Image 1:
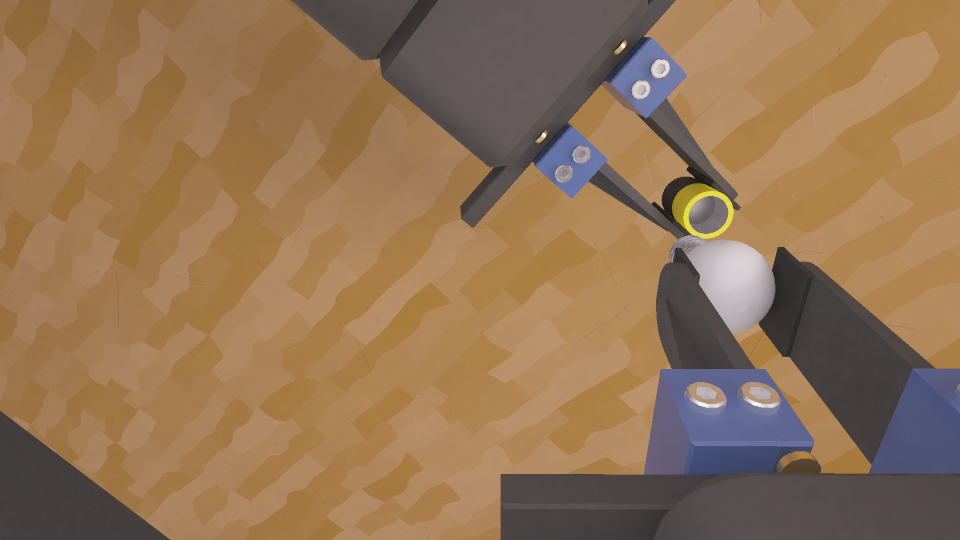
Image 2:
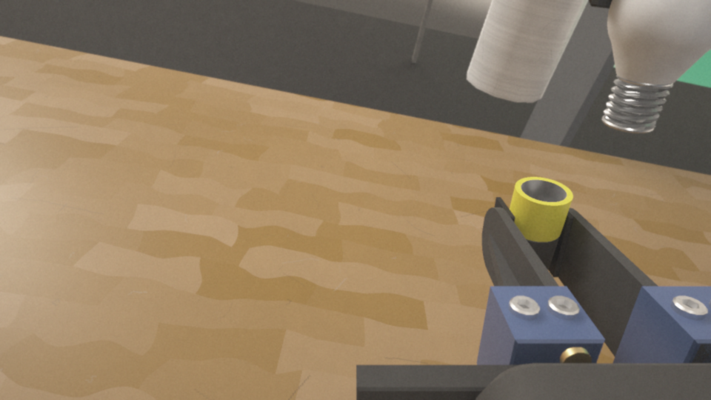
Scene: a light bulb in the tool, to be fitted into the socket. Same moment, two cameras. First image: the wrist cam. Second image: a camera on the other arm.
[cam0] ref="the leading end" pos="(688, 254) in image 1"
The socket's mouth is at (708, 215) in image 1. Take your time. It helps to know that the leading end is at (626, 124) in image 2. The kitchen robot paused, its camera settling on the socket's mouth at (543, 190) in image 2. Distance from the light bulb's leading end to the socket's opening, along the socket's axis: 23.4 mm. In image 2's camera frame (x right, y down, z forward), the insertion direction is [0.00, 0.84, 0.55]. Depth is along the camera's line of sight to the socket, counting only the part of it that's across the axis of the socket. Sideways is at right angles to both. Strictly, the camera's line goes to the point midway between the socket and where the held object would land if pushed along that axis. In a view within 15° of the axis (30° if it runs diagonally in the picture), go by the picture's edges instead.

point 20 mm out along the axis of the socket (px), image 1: (732, 231)
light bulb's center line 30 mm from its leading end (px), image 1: (728, 292)
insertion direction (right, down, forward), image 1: [0.03, -0.34, 0.94]
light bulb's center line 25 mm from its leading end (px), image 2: (667, 17)
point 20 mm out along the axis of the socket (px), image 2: (561, 127)
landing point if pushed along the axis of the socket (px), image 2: (597, 201)
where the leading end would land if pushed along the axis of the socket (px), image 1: (666, 232)
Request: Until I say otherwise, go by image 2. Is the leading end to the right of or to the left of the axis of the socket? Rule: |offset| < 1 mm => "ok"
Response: right
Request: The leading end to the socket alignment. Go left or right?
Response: left
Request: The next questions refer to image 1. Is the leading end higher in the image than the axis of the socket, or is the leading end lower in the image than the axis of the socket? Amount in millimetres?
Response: lower, 6 mm
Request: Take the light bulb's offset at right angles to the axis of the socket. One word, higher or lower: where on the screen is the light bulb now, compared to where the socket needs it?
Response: lower
